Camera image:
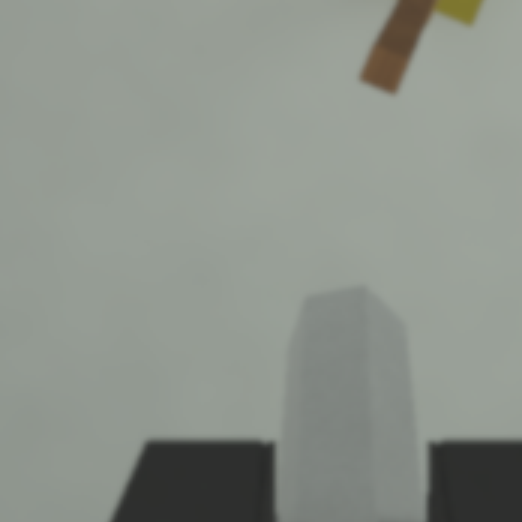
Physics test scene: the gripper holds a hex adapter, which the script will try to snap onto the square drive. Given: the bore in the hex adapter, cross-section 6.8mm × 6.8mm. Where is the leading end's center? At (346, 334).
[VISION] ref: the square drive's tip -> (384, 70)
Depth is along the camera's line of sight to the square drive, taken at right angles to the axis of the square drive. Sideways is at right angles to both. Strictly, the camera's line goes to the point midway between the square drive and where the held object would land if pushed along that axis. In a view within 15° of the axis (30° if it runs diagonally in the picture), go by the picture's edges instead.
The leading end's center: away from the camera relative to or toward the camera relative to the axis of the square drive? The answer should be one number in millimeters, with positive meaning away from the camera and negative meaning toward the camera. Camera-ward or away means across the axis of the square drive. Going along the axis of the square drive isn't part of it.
+9.4

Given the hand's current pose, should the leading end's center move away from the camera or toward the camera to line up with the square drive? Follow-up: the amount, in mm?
toward, 9.4 mm

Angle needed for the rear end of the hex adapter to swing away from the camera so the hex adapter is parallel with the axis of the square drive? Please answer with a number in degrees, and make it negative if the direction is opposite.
-2.8

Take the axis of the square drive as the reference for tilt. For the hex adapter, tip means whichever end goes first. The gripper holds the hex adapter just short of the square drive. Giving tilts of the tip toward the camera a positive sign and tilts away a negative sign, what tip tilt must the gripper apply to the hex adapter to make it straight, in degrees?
-2.8°

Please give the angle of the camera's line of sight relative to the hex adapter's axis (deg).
31.5°

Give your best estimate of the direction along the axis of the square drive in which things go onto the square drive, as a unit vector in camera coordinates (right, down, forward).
[0.15, -0.20, 0.97]

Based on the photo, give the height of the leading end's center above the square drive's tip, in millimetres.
68.8 mm

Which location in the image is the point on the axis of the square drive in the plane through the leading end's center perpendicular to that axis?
(307, 227)

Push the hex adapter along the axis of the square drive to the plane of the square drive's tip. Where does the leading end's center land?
(409, 143)
